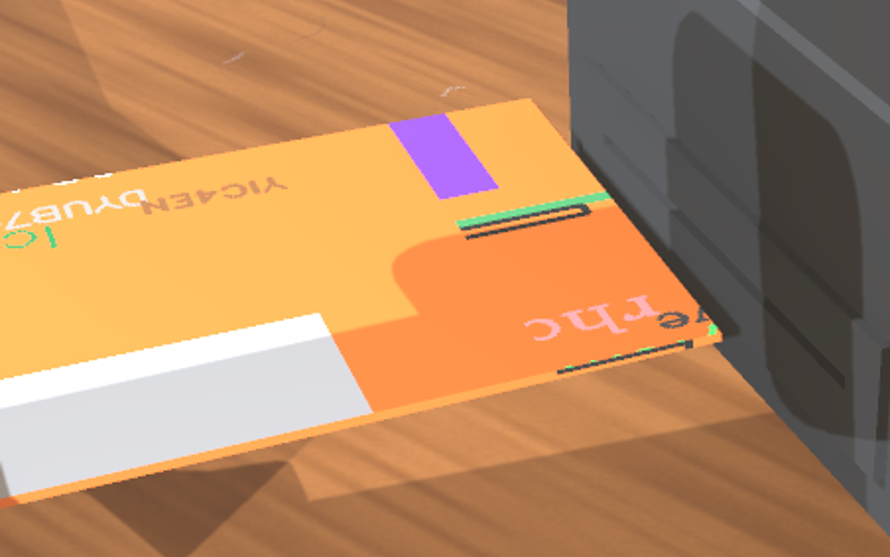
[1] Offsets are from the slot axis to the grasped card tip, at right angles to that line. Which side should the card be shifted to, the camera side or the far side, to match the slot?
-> The camera side, 9.8 mm.
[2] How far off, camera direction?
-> 9.8 mm too far from the camera.
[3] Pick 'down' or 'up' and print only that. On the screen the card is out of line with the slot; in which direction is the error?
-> up
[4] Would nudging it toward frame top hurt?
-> Yes
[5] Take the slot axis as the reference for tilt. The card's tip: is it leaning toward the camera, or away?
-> toward
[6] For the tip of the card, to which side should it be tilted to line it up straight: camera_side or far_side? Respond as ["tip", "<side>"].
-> ["tip", "far_side"]
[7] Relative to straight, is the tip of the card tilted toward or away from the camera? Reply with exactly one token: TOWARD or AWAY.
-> TOWARD
